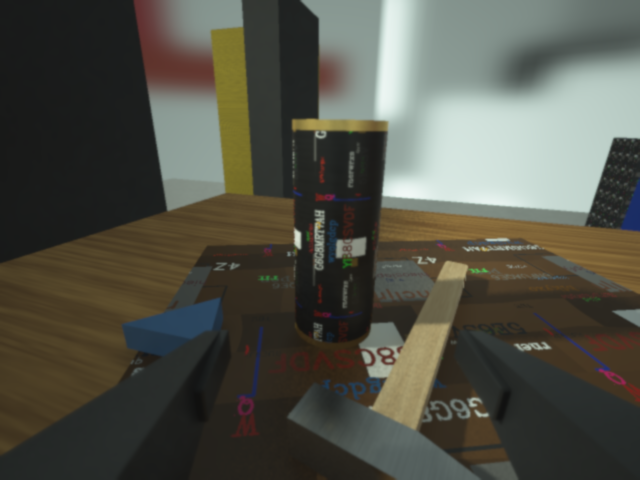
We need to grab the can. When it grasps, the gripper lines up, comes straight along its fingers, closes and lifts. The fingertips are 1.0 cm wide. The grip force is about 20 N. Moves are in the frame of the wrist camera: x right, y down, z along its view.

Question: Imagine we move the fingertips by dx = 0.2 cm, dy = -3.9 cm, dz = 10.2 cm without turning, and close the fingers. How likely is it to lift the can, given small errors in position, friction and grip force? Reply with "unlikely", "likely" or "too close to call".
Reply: likely
